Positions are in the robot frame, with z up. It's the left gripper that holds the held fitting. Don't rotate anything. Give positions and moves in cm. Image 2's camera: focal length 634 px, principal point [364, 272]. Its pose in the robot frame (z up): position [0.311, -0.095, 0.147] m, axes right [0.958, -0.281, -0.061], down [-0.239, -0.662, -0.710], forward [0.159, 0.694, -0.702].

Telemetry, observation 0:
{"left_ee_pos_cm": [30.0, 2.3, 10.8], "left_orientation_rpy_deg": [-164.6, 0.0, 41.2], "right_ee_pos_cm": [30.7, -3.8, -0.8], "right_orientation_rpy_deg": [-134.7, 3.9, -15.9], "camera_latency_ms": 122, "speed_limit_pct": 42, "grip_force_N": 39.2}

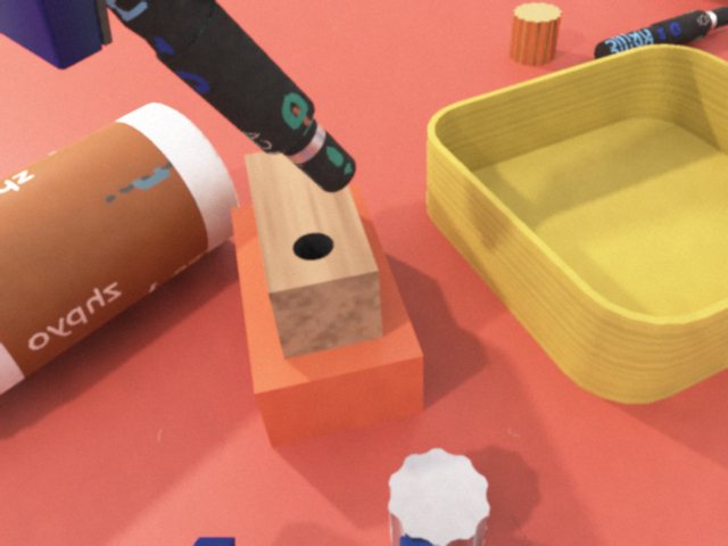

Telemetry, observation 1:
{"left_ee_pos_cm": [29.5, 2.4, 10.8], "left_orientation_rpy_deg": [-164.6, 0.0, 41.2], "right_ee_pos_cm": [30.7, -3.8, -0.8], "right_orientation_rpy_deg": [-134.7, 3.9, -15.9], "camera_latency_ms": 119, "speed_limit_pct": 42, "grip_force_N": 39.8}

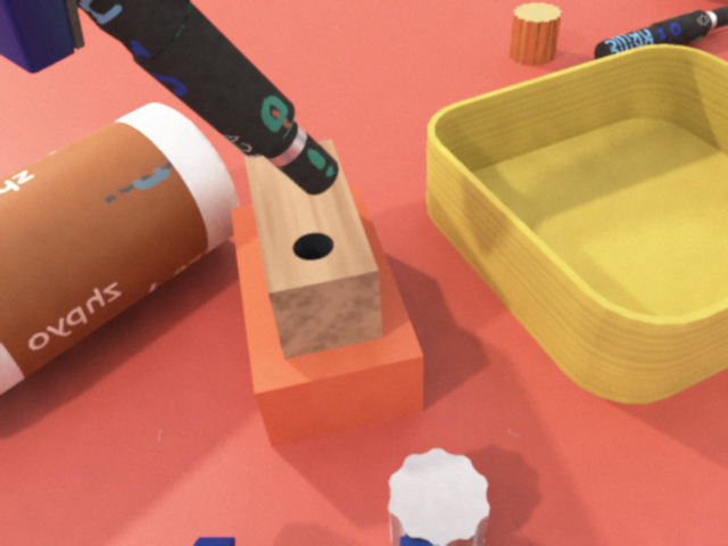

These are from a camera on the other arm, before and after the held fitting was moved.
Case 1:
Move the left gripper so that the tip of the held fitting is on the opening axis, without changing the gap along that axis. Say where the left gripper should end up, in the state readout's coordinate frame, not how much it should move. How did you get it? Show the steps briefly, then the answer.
Now at [29.5, 2.4, 10.8]
Move by [-0.5, 0.0, 0.0]
x: 29.5 - 0.5 = 29.0
y: 2.4 + 0.0 = 2.4
z: 10.8 + 0.0 = 10.8
=> [29.0, 2.4, 10.8]

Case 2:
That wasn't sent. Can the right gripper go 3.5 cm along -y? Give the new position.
[30.7, -7.3, -0.8]

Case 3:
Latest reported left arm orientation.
[-164.6, 0.0, 41.2]

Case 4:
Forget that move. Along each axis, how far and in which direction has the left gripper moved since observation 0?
[-0.5, 0.1, 0.0]
